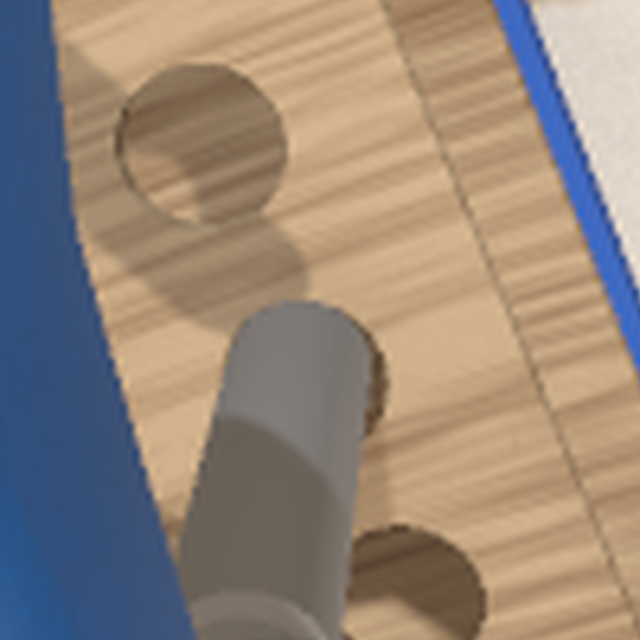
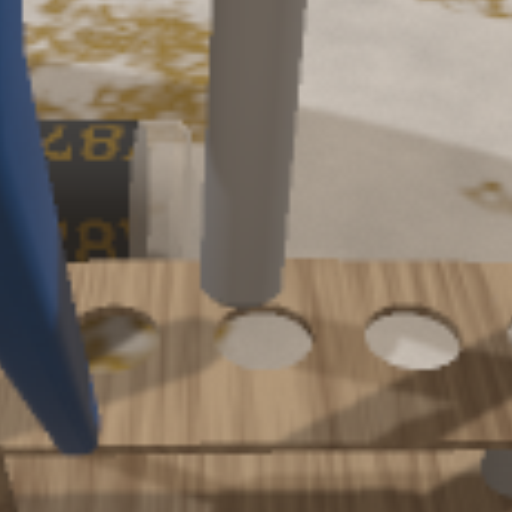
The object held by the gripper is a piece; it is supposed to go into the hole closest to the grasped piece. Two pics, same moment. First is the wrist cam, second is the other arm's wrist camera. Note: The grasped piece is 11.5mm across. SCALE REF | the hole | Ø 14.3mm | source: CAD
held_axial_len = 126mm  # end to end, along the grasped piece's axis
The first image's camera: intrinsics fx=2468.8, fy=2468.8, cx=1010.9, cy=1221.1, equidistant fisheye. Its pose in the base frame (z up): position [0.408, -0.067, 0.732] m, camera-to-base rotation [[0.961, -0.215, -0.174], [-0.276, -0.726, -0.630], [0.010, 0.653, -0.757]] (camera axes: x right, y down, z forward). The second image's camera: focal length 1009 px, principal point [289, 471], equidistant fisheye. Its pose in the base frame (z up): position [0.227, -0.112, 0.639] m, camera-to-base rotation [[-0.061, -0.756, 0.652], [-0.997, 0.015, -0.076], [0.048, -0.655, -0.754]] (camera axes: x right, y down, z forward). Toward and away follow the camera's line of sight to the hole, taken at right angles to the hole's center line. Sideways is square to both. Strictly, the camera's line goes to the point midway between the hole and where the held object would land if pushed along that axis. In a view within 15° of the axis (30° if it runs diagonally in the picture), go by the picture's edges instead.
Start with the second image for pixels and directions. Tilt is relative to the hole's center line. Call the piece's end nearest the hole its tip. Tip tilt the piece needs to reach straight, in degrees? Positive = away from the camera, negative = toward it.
+10°
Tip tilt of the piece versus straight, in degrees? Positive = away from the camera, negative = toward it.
-10°
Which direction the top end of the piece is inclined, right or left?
It is inclined to the right.
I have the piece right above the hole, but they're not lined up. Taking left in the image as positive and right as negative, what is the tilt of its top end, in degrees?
-2°
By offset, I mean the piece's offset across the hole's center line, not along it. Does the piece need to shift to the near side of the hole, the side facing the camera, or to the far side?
near
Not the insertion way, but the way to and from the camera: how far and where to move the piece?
2.4 mm closer to the camera
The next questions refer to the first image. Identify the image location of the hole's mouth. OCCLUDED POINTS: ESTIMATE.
[304, 380]
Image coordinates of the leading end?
[300, 362]
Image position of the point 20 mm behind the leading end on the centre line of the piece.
[282, 455]
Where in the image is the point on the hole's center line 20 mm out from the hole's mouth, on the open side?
[242, 478]
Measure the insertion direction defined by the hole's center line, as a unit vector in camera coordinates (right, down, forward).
[-0.01, -0.65, 0.76]
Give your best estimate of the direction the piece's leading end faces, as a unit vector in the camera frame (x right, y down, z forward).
[-0.19, -0.63, 0.75]
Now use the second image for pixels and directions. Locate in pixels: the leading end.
[240, 292]
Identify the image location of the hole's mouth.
[263, 335]
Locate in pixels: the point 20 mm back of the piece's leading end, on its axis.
[248, 159]
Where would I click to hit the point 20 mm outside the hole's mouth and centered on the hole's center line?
[267, 220]
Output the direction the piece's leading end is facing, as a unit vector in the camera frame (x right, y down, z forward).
[-0.08, 0.78, 0.63]
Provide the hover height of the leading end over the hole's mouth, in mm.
5.9 mm
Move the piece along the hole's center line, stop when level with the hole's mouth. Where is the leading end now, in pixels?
[239, 324]
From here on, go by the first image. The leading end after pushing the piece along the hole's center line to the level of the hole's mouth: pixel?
[317, 337]
